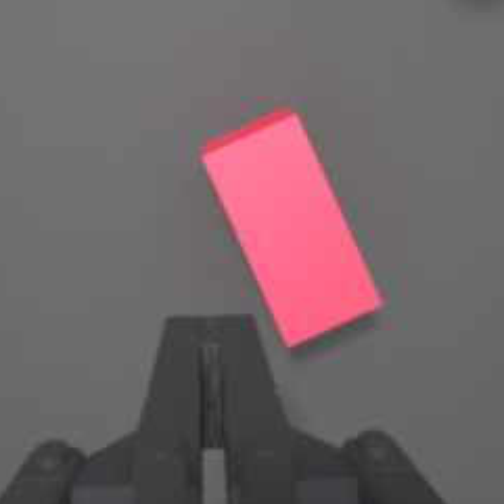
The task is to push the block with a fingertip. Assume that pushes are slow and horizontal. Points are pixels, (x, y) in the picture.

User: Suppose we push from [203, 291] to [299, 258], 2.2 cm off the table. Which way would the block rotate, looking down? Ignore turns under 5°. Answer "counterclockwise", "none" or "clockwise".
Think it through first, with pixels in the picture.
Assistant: In the picture, it goes mostly right.
The center of mass is at [286, 220]. Projected to the push's height, it's at [289, 225].
The push's line passes below the center of mass.
Pushing right, below the center of mass, turns it counterclockwise.
Answer: counterclockwise
